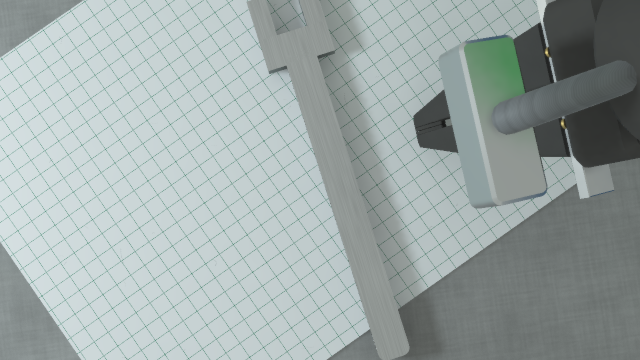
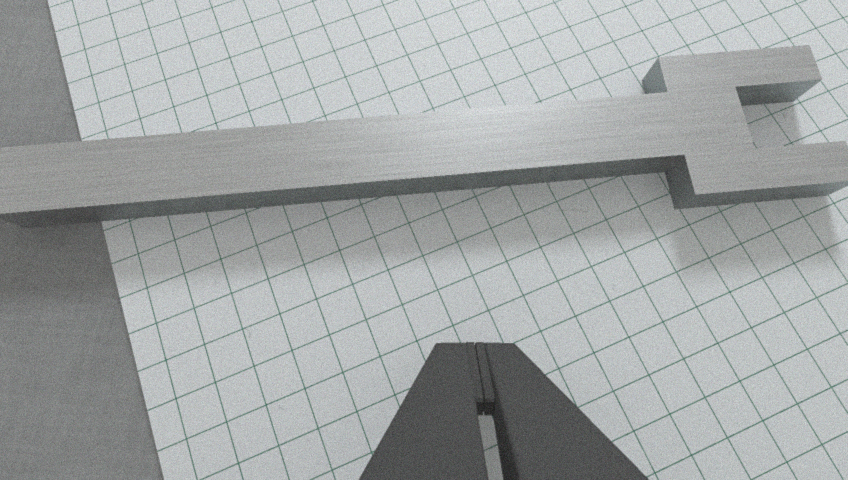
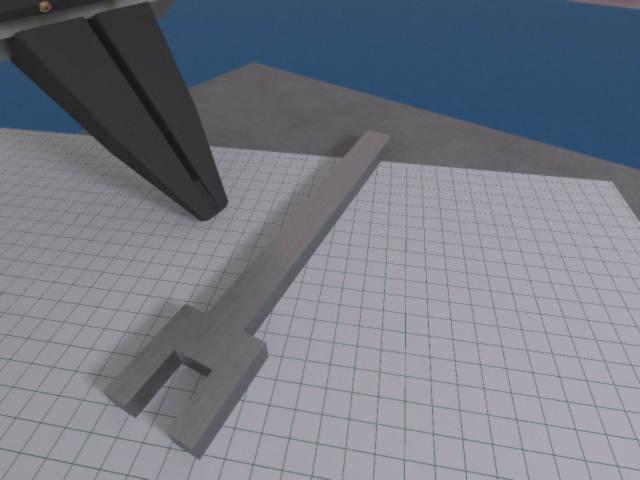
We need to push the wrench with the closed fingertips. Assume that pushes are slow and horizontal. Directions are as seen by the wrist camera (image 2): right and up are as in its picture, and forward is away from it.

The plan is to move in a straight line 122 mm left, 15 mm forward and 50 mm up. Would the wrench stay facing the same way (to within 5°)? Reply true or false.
false
